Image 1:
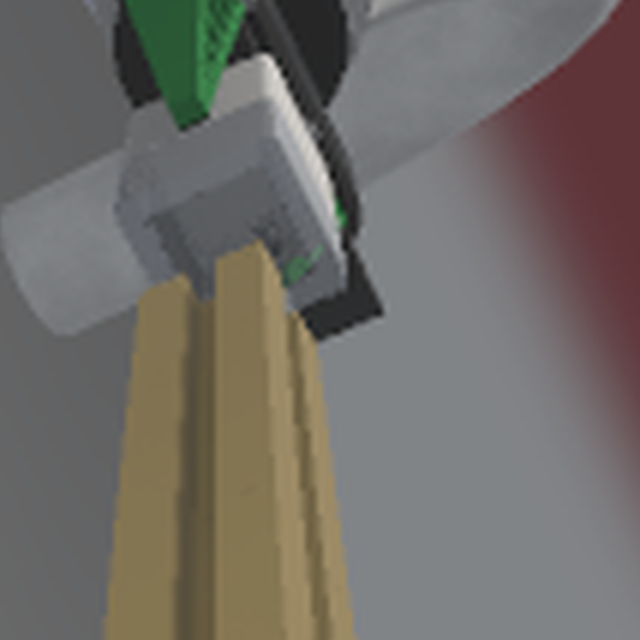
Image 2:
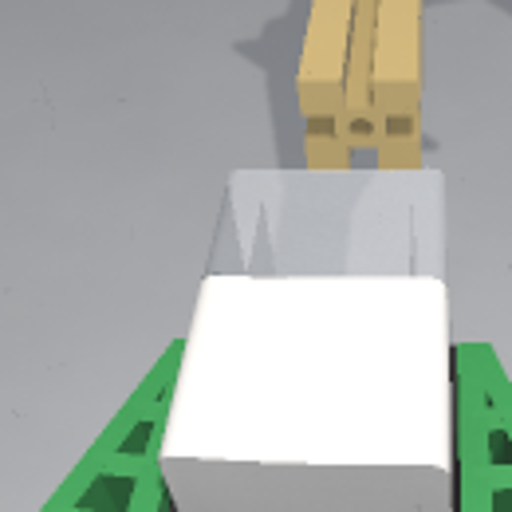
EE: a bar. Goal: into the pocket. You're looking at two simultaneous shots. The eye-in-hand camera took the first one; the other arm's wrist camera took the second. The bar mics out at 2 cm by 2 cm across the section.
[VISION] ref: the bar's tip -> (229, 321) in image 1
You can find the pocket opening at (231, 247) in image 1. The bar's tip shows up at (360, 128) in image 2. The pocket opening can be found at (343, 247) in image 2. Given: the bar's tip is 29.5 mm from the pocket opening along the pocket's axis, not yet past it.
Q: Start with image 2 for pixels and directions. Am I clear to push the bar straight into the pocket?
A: No. Move the bar 0.001 m to the left. Then guide it straight in.

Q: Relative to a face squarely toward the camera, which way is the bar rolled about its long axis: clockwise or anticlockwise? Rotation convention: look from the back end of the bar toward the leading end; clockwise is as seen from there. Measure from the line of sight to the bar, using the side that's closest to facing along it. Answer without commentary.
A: Clockwise
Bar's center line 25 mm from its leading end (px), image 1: (230, 402)
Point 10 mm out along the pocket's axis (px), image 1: (231, 271)
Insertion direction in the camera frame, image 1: [-0.12, -0.35, 0.93]
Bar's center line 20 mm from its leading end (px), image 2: (367, 63)
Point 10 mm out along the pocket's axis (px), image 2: (347, 203)
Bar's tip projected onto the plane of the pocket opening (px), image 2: (348, 248)
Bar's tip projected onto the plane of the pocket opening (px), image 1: (228, 243)
